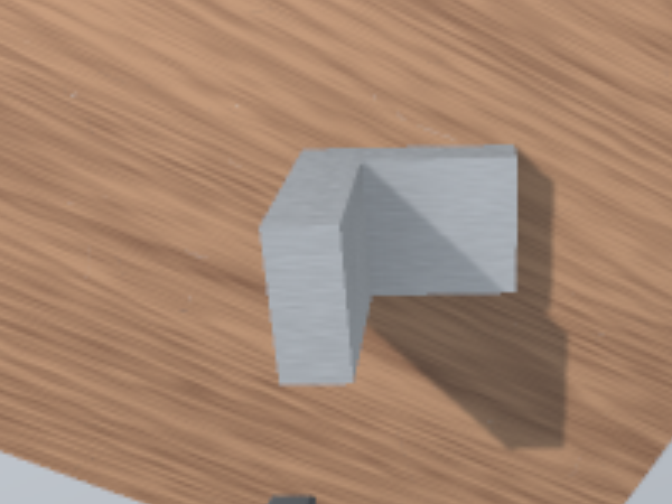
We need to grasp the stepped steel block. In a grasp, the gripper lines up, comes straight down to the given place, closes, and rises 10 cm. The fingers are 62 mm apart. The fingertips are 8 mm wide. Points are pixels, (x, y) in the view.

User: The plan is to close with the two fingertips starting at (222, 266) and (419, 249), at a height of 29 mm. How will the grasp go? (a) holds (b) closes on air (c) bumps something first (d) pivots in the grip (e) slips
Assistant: a
